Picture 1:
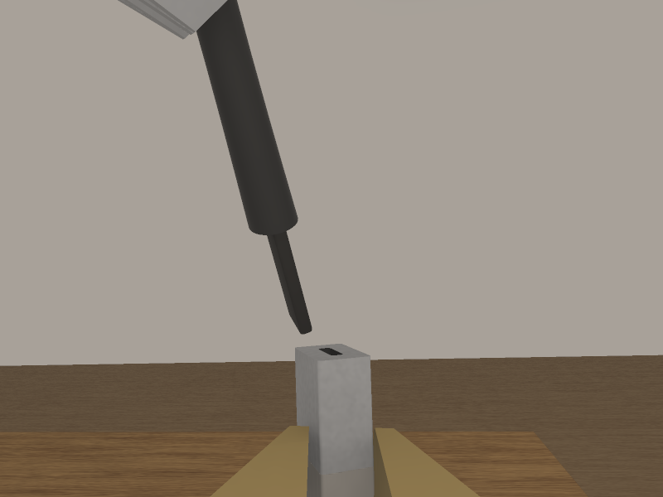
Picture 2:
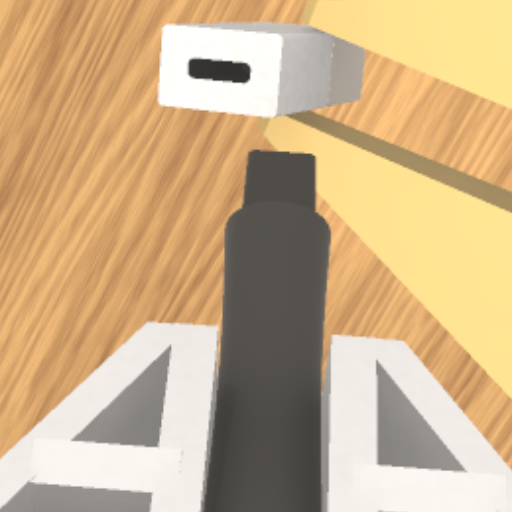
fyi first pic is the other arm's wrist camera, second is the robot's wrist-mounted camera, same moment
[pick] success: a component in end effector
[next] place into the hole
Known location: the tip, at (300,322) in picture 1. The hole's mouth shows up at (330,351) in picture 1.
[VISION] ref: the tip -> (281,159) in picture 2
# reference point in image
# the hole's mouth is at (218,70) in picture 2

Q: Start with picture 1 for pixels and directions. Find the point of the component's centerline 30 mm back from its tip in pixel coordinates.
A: (225,49)
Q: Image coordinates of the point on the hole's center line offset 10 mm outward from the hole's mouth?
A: (328,276)
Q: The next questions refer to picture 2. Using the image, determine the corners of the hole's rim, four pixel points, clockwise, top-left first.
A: (188,57), (251,63), (249,83), (187,77)
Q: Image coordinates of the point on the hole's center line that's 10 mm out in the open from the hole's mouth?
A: (170,75)
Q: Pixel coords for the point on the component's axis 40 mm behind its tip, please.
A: (265,458)
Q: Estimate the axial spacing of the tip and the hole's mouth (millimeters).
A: 5.1 mm
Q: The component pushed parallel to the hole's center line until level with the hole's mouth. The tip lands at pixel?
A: (302,153)
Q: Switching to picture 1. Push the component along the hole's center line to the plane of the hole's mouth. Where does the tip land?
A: (301,367)
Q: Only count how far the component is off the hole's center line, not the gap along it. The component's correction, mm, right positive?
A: 3.6 mm
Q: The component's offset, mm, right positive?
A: -3.6 mm
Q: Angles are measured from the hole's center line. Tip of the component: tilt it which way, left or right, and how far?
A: 11° to the left
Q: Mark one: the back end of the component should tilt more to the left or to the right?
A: right
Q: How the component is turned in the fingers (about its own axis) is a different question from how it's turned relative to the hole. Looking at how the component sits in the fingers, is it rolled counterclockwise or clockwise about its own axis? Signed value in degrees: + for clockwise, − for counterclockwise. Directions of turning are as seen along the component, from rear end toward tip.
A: 0
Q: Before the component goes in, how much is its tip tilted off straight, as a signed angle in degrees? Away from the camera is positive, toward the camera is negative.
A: +25°
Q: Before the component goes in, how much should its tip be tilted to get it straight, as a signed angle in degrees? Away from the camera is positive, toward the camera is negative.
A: -25°
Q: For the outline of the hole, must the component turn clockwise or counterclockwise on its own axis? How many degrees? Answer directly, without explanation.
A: Counterclockwise, 3 deg
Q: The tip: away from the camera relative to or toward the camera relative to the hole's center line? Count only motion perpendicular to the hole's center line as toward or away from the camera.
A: Toward
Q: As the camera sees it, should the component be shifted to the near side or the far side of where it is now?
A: the far side
